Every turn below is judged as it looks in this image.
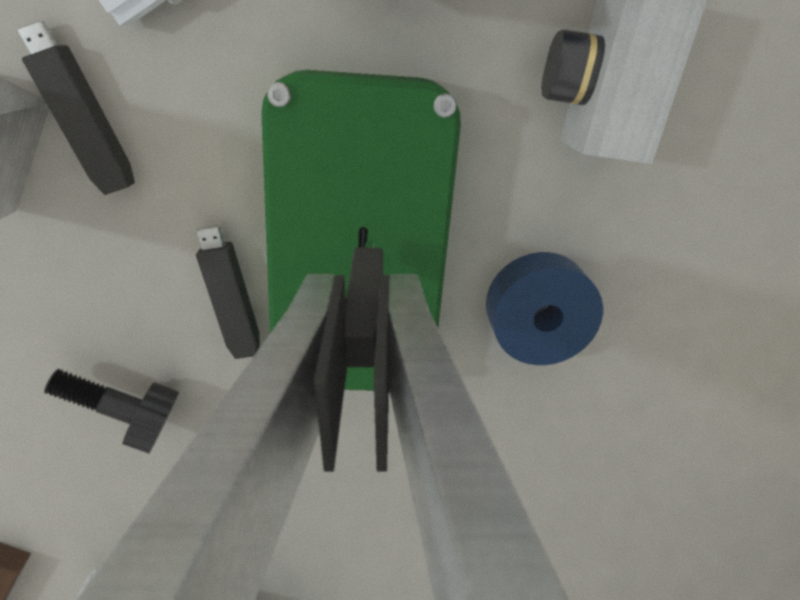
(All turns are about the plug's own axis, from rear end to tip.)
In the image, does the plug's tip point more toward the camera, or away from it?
away
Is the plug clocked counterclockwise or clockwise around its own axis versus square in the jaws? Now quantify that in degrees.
0°
